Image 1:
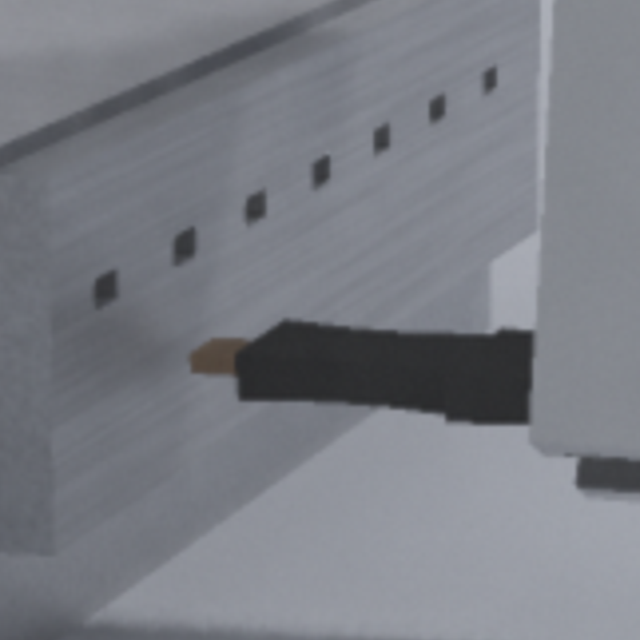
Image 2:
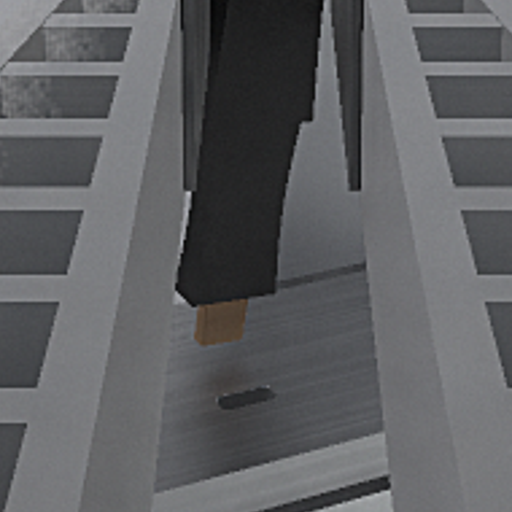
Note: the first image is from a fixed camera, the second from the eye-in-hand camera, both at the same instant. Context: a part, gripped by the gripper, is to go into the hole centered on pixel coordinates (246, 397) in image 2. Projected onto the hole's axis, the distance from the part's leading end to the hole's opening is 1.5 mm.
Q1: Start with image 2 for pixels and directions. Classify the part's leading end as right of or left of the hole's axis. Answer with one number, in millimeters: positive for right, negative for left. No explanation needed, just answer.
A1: -2.4
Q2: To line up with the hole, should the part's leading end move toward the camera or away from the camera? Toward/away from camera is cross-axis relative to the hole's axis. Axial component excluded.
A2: Toward
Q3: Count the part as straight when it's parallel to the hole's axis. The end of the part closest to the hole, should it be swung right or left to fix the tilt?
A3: It should be swung right.
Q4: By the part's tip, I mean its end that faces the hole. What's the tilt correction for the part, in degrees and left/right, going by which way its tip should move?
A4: 8° right
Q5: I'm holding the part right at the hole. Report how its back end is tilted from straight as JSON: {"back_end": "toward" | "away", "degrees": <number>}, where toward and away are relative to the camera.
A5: {"back_end": "away", "degrees": 2}
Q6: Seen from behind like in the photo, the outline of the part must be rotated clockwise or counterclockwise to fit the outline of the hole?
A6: clockwise
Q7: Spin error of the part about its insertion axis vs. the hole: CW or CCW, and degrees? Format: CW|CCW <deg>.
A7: CCW 6
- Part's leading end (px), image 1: (202, 355)
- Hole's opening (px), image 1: (184, 247)
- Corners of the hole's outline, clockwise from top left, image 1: (173, 237), (195, 225), (195, 256), (173, 268)
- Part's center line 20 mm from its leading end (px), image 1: (459, 373)
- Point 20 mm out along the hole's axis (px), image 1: (454, 264)
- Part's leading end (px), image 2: (218, 339)
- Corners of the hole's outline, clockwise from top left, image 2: (213, 398), (267, 384), (278, 397), (224, 411)
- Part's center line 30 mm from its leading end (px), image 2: (262, 20)
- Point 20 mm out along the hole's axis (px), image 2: (245, 182)
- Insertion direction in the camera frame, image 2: [0.00, 0.96, 0.28]
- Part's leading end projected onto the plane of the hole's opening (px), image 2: (218, 354)
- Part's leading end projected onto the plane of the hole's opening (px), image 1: (182, 353)
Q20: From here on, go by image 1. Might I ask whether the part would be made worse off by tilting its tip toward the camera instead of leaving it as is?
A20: No
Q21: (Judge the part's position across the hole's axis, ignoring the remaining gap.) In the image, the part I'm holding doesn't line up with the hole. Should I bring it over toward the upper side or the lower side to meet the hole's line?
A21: upper
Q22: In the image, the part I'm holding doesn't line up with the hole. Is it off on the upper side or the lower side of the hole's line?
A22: lower
